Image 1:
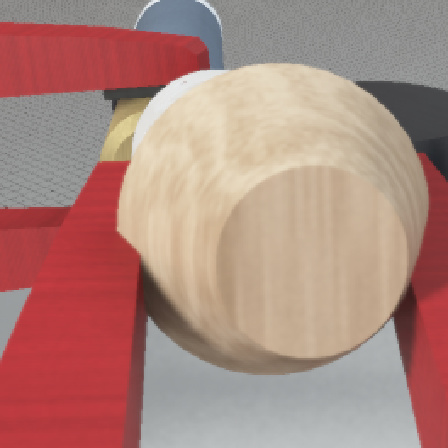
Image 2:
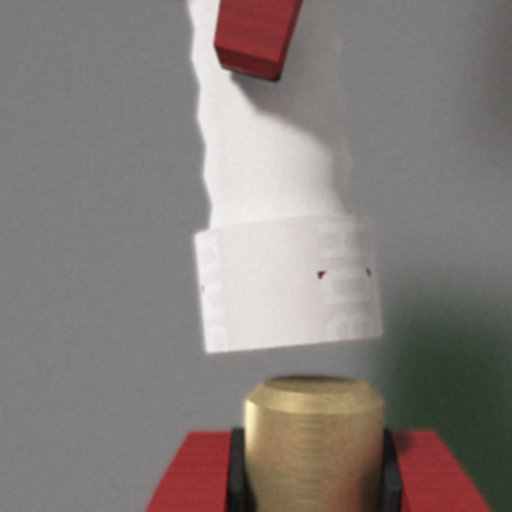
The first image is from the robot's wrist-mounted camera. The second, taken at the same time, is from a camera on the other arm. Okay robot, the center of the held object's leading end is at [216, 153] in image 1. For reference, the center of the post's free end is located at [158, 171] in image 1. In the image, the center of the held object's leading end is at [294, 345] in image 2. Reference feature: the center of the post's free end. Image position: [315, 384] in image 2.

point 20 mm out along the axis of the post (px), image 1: [152, 215]
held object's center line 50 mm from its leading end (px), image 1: [274, 218]
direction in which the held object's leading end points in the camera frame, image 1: [-0.13, -0.09, 0.99]
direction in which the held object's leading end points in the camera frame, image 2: [0.10, 0.99, 0.04]
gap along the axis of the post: 3.6 mm
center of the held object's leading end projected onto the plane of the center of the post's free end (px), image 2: [293, 371]
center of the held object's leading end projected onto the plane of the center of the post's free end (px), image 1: [215, 146]
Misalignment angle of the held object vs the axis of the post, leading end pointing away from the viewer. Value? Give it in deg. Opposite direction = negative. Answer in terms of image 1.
8
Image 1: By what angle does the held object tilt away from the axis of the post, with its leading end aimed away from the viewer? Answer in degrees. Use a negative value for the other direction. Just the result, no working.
8
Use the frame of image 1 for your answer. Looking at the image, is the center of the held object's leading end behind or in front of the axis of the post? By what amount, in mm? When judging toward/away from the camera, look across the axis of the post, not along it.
in front, 4.3 mm
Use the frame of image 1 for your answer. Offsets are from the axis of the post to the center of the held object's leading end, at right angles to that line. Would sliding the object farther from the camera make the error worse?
No
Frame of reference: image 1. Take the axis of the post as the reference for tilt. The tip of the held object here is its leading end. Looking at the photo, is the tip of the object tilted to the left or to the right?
To the left.
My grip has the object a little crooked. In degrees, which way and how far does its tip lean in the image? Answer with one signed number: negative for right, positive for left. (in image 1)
6°
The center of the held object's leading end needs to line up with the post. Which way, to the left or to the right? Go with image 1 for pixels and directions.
left
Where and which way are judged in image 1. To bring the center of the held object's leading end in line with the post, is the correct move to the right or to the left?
left
